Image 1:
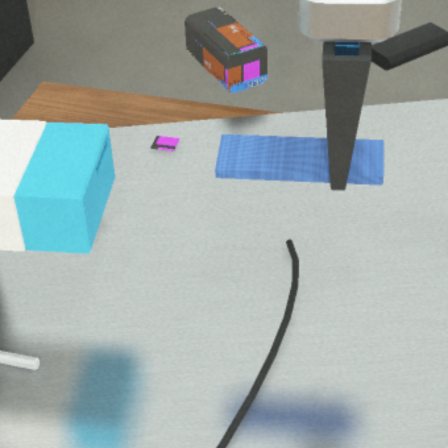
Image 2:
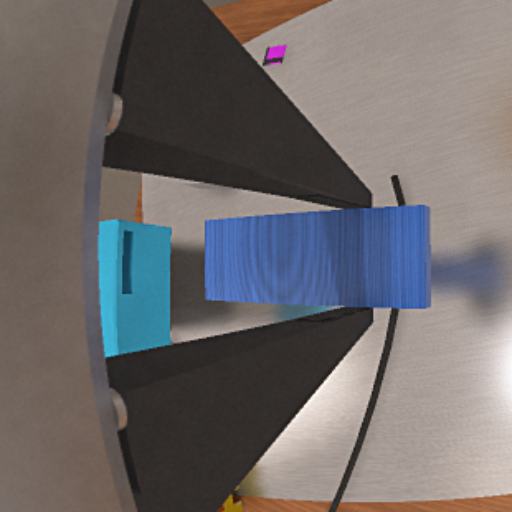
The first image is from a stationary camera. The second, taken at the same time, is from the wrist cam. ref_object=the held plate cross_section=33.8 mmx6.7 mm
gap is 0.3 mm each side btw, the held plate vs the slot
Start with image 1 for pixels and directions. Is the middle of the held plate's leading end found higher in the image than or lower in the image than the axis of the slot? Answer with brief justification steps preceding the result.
Tip at (218,155), slot at (103,156)
Gap along the axis ≈ 72.8 mm
Pushed straight in, it lands at (102,150)
Its miss has a component of 5.8 px up in the image
Scale that way ≈ 1.61 px/mm
Offset = 5.8 / 1.61 = 3.6 mm
So: Higher
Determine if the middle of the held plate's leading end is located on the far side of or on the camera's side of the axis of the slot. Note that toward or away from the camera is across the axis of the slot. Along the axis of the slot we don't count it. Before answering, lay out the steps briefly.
Image 1: tip at (218,155), slot at (103,156)
Image 2: tip at (209,260), slot at (127,262)
Let g be the gap along the axis, d the offset away from image 1's camera, and s the offset downward in image 1
s ≈ -3.6 mm
In image 1 it looks 70.1 mm out along the axis: 0.97 g + 0.24 d = 70.1
In image 2 it looks -0.4 mm across the axis (down is positive): -0.77 d + 0.64 s = -0.4
Solving: g = 72.9 mm, d = -2.5 mm
So: Camera's side
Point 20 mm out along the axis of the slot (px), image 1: (134,158)
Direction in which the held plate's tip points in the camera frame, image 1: [-0.98, -0.06, 0.18]
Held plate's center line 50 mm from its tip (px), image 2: (303,258)
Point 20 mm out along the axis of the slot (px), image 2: (147,262)
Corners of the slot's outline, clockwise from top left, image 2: (123,230), (134,231), (132,294), (121,294)
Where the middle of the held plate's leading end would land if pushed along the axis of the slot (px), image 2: (121,261)
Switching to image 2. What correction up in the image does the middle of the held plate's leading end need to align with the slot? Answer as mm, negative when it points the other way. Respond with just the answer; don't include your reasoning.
-0.5
